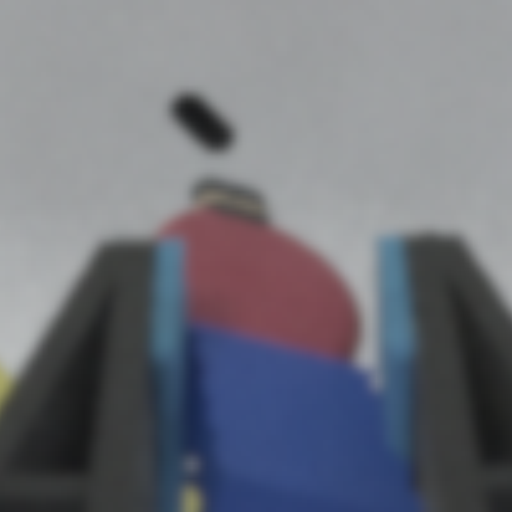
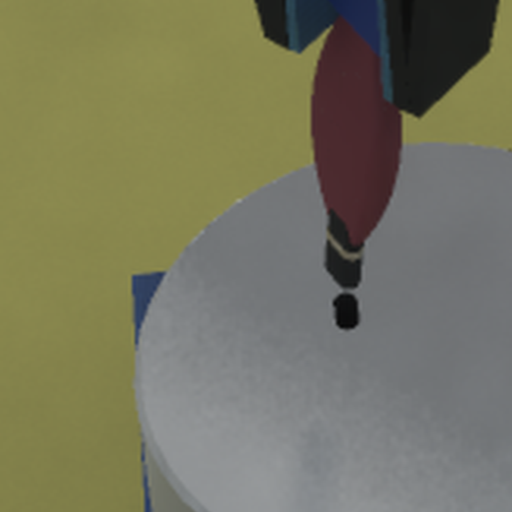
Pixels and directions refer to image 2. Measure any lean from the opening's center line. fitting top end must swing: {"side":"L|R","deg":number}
{"side":"L","deg":6.5}

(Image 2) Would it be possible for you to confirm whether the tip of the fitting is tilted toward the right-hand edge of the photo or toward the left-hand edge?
It is tilted toward the left-hand edge.

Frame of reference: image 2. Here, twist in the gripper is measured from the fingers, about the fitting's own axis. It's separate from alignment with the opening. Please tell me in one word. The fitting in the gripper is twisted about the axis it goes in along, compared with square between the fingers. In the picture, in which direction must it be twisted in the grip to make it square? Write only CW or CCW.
CCW

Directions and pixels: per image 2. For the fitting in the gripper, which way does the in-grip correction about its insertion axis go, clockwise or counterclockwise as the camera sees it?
counterclockwise

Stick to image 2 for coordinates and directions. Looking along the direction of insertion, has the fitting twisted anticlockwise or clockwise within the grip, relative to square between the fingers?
clockwise

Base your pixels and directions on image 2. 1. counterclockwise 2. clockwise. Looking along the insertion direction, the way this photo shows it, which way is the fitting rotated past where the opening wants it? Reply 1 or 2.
1

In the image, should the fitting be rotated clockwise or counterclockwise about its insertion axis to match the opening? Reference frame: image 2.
clockwise

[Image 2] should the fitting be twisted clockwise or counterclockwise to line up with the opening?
clockwise

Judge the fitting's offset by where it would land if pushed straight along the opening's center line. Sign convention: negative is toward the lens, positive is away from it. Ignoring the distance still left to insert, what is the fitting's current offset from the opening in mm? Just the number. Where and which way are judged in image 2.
-2.5

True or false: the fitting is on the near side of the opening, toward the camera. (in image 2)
True
